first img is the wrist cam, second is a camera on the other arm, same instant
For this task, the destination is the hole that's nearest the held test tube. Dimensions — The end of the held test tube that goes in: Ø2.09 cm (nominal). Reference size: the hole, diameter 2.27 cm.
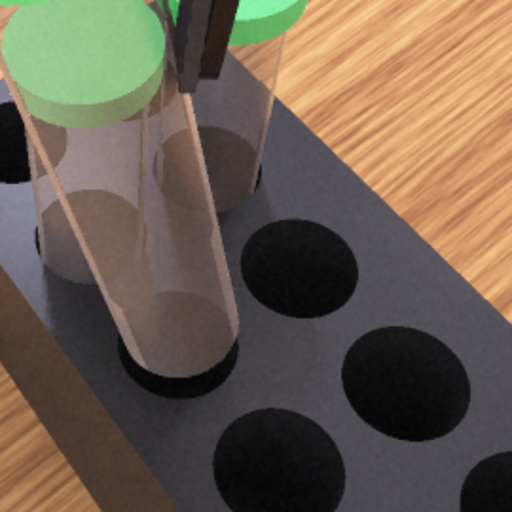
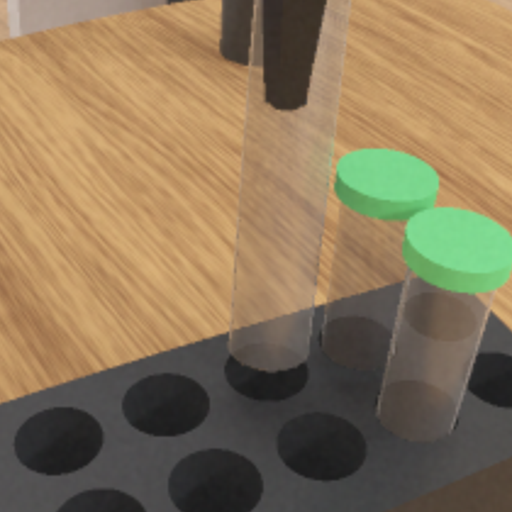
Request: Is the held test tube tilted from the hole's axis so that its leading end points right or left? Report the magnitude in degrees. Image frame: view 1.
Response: 12° right
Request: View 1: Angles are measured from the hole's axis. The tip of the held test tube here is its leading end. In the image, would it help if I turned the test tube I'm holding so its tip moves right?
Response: No
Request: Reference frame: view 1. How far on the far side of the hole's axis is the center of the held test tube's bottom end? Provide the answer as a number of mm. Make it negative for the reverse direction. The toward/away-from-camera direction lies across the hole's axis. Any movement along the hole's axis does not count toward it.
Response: -0.1
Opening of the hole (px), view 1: (177, 343)
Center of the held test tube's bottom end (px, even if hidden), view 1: (180, 326)
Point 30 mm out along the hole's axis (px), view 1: (187, 260)
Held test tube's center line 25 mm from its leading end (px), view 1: (157, 256)
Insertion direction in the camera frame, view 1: [0.05, 0.53, 0.85]
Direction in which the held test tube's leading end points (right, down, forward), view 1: [0.25, 0.51, 0.82]
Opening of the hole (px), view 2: (266, 371)
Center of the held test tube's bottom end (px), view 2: (267, 352)
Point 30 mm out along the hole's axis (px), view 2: (274, 282)
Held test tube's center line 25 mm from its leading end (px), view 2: (276, 265)
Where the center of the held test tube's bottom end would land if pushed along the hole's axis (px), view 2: (266, 371)
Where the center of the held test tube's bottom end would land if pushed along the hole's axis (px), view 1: (178, 343)
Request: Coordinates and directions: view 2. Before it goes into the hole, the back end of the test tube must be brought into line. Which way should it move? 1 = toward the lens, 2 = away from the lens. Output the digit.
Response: 1
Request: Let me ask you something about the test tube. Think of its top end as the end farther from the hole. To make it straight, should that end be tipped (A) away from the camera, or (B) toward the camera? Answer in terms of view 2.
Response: B
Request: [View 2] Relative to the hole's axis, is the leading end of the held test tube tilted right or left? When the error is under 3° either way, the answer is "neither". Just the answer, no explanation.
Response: neither
